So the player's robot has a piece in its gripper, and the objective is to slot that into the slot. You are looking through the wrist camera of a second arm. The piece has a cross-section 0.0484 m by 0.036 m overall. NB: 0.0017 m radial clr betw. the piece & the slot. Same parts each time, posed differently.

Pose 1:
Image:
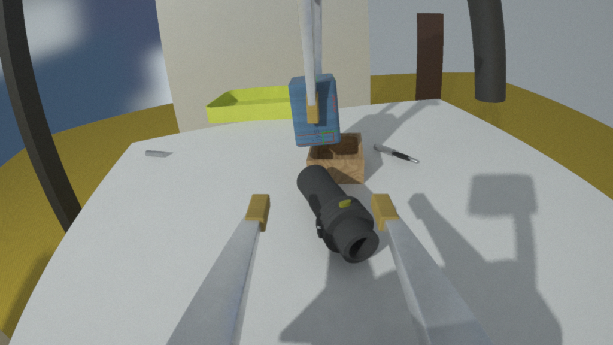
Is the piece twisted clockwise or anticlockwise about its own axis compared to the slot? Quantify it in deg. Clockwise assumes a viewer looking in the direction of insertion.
Anticlockwise, 6°
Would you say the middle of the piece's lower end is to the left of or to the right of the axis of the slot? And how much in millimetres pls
Left, 15.4 mm
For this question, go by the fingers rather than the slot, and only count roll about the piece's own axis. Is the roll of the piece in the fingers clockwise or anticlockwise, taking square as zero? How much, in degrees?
Anticlockwise, 6°
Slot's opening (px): [336, 145]
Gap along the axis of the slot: 12.0 mm

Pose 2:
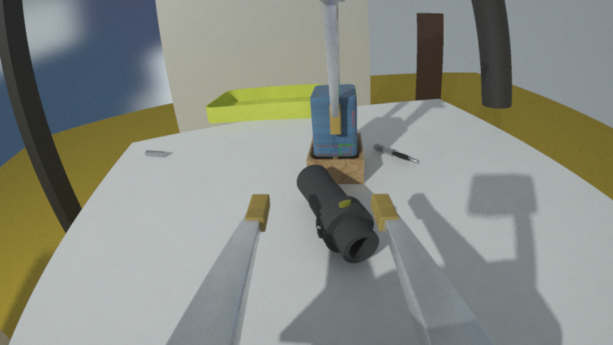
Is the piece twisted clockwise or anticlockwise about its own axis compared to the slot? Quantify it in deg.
0°
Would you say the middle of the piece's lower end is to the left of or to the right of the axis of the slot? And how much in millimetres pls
0.0 mm
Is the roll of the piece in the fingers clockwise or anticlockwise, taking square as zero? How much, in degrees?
0°
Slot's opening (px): [336, 145]
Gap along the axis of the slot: 0.4 mm

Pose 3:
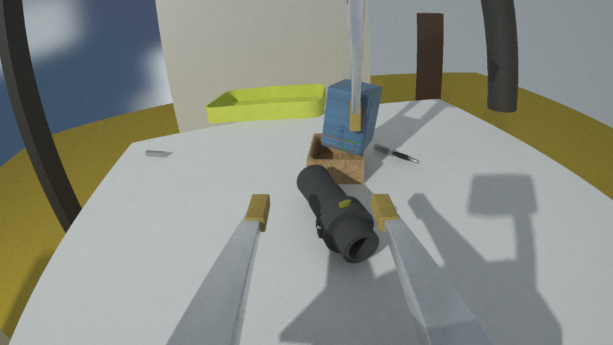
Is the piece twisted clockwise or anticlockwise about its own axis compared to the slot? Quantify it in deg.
Clockwise, 18°
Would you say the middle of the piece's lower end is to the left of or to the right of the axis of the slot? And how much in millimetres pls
Right, 10.8 mm
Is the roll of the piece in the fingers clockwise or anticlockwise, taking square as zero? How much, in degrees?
Clockwise, 18°
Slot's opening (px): [336, 145]
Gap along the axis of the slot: 4.0 mm

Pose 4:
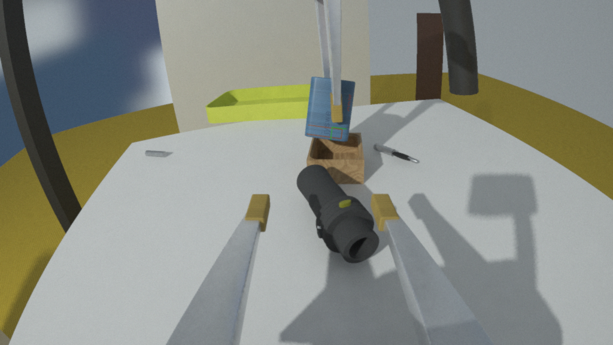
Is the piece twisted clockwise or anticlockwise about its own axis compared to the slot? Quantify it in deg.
Clockwise, 1°
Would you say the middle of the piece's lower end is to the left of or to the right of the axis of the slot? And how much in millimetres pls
Left, 7.4 mm
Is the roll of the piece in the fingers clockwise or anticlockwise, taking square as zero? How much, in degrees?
Clockwise, 12°
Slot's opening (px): [336, 145]
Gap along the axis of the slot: 8.0 mm

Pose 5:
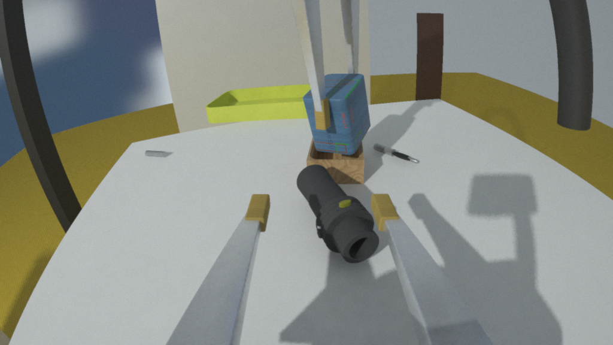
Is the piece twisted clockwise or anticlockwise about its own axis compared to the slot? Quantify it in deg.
Clockwise, 23°
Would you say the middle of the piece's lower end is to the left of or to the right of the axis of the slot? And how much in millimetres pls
Right, 7.2 mm
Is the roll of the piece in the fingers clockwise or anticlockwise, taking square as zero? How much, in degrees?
0°
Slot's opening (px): [336, 145]
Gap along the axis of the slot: 8.5 mm

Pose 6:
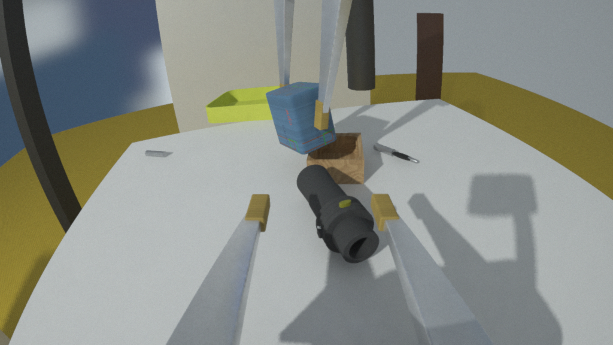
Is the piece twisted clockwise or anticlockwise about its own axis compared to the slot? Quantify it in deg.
Anticlockwise, 38°
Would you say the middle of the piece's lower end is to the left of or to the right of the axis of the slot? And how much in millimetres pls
Left, 25.6 mm
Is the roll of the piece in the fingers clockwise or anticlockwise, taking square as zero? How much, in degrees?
Anticlockwise, 1°
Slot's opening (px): [336, 145]
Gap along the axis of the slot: 4.3 mm

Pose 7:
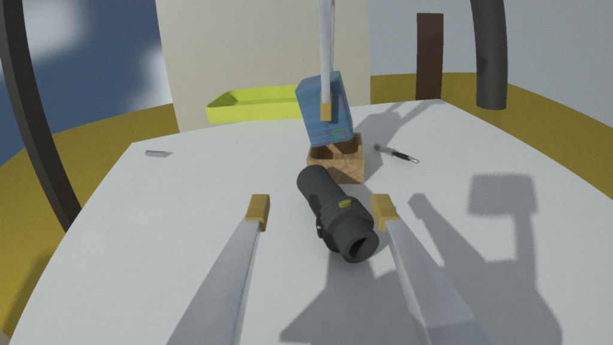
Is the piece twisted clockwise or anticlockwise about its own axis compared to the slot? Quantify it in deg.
0°
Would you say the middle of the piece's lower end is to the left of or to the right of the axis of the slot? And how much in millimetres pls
Left, 2.2 mm
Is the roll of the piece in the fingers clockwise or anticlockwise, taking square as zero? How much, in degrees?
0°
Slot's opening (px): [336, 145]
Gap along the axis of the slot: 10.7 mm

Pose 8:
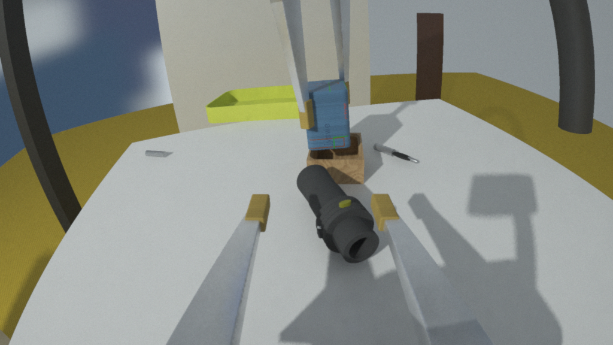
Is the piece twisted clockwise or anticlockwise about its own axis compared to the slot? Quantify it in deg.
Anticlockwise, 5°
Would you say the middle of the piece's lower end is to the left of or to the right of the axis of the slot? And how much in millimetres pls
Left, 6.5 mm
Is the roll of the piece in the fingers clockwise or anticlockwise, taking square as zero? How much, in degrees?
Anticlockwise, 31°
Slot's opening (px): [336, 145]
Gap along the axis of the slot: 3.6 mm
